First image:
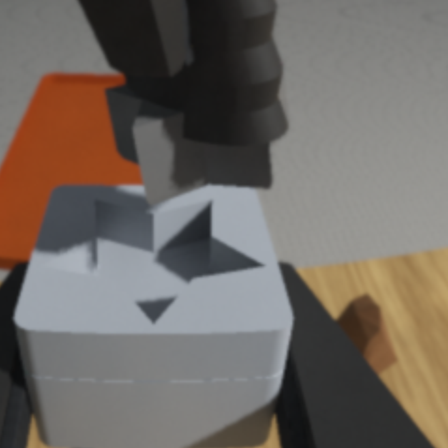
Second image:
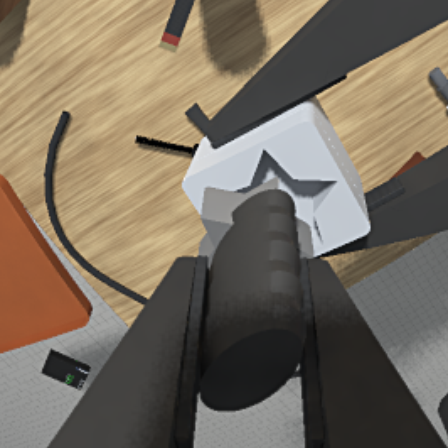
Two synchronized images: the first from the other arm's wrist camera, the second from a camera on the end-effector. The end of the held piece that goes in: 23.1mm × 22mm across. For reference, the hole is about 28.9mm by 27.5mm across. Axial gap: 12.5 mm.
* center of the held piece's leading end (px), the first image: [205, 159]
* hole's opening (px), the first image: [153, 247]
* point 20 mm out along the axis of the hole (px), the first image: [153, 110]
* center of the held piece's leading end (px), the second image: [251, 218]
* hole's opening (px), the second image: [277, 208]
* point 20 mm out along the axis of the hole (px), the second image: [271, 260]
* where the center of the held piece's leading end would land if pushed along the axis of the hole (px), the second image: [256, 188]
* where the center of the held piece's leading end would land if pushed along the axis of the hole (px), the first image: [202, 239]
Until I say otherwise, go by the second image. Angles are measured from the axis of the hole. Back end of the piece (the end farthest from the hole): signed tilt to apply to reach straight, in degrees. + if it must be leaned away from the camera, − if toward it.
-7°
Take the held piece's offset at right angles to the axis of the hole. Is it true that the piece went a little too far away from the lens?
No
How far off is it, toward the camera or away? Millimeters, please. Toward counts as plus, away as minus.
+4 mm
